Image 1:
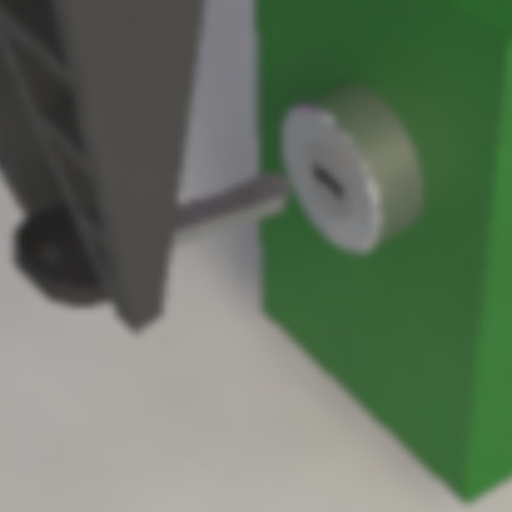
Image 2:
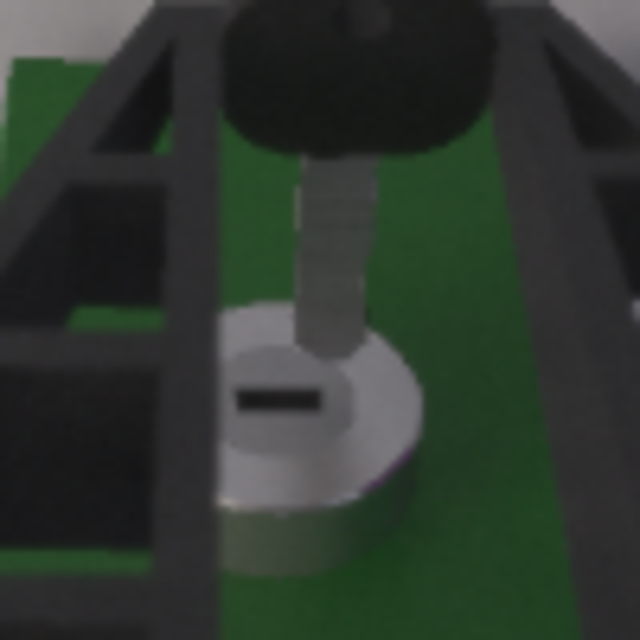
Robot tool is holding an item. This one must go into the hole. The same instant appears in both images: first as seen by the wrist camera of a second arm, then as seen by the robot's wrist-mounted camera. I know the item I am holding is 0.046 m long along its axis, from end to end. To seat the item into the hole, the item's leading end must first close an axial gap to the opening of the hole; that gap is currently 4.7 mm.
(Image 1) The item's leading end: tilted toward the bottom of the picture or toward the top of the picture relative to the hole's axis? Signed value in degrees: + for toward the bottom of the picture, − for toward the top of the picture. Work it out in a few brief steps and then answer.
Leading end at [285, 185]
30 mm back along its center line: [122, 240]
If it were straight, that would be at [121, 273]
The difference has a component of 28.5 px toward the top of the picture
At about 7.01 px/mm, that's 28.5 / 7.01 = 4.1 mm
Its tail end leans asin(4.1 / 30) = 8° that way, so its leading end points toward the bottom of the picture
Answer: 8

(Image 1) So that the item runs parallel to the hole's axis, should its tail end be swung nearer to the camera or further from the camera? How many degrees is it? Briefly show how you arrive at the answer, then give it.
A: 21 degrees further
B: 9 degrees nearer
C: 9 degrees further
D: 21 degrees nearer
If it were straight, the item would be seen about 64° from end-on
It's seen about 55° from end-on
Its tail end leans 64 - 55 = 9° nearer to the camera, so its leading end points further from the camera
Answer: C

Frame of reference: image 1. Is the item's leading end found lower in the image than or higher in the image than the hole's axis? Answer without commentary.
Higher

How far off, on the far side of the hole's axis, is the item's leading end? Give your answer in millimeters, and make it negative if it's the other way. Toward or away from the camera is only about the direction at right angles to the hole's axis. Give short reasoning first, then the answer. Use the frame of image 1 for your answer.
Image 1: leading end at [285, 185], hole at [328, 180]
Image 2: leading end at [333, 348], hole at [278, 400]
Let g be the gap along the axis, d the offset away from image 1's camera, and s the offset downward in image 1
s ≈ -2.3 mm
In image 1 it looks 6.0 mm out along the axis: 0.89 g + 0.46 d = 6.0
In image 2 it looks 4.3 mm across the axis (right is positive): 0.63 d - 0.78 s = 4.3
Solving: g = 4.7 mm, d = 4.0 mm
Answer: 4.0
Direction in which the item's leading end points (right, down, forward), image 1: [0.81, -0.37, 0.46]
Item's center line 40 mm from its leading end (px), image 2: [359, 21]
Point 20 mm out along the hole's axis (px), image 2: [283, 221]
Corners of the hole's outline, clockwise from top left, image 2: [235, 387], [321, 387], [323, 413], [235, 414]
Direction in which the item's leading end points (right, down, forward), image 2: [0.00, 0.74, 0.68]
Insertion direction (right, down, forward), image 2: [0.00, 0.86, 0.51]
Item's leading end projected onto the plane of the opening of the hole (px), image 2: [331, 387]
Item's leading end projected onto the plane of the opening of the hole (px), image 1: [310, 172]
